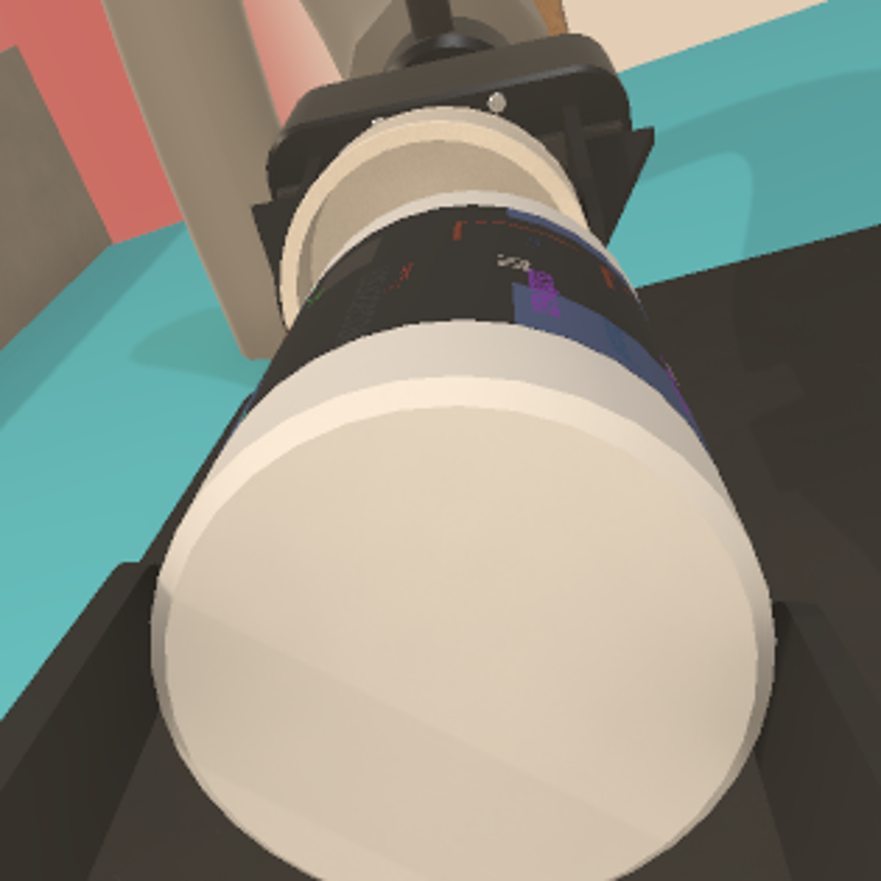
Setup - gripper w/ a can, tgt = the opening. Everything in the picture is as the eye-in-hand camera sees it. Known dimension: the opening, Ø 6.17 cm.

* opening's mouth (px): (435, 291)
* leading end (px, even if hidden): (468, 373)
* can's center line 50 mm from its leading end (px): (463, 482)
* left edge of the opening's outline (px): (296, 287)
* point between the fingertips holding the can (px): (456, 628)
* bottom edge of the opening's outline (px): (431, 425)
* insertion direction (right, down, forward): [0.11, -0.48, 0.87]
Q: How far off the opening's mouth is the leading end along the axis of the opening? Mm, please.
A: Can't tell exactly from nearly end-on: roughly 39 to 66 mm. A side view would settle it.
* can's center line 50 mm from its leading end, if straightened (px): (460, 482)
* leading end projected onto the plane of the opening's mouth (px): (474, 290)
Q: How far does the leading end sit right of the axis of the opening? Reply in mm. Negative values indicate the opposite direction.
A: 8.4
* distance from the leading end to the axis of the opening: 8.4 mm
